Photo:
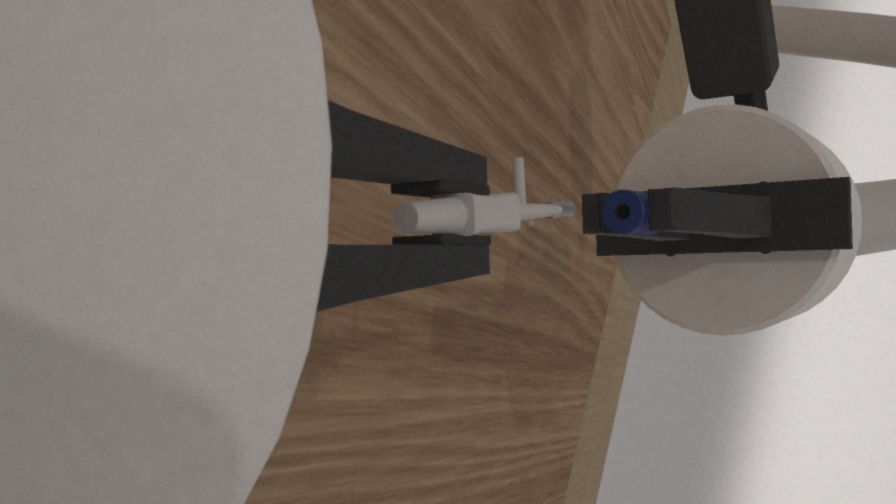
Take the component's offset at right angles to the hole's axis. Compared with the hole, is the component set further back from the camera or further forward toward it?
Further back

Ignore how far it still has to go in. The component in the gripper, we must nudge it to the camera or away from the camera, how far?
To the camera, 4.8 mm.

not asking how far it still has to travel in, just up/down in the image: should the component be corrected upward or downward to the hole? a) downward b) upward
b

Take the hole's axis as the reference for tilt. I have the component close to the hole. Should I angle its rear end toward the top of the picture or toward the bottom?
Top

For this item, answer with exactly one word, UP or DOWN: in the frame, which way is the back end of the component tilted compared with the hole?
DOWN
